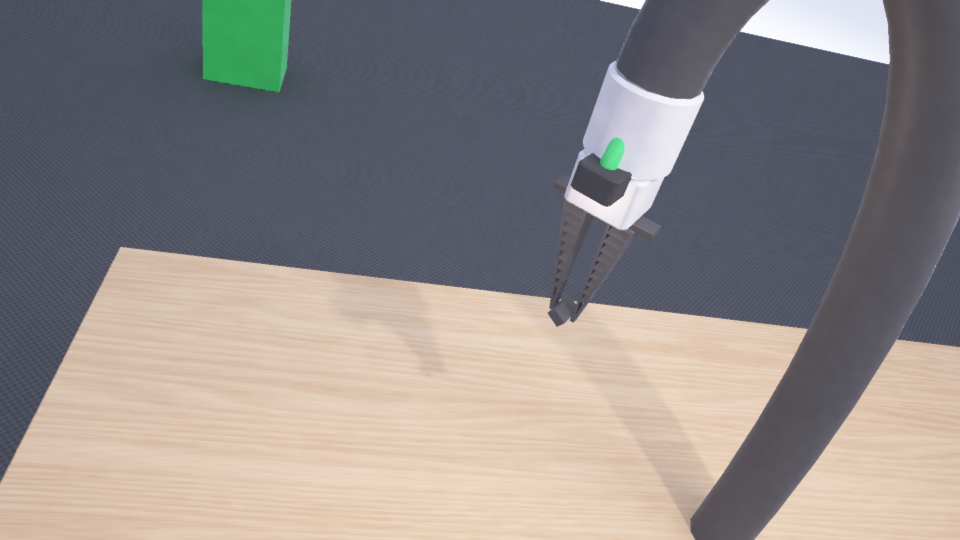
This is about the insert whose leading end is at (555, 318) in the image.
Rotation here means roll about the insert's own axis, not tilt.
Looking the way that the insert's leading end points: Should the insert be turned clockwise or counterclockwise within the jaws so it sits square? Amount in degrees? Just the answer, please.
32 degrees clockwise
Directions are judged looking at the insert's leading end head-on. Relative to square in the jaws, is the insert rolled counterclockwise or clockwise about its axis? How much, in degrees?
32 degrees clockwise
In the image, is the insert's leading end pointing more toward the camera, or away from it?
Toward
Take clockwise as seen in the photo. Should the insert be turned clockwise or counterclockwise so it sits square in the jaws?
Counterclockwise
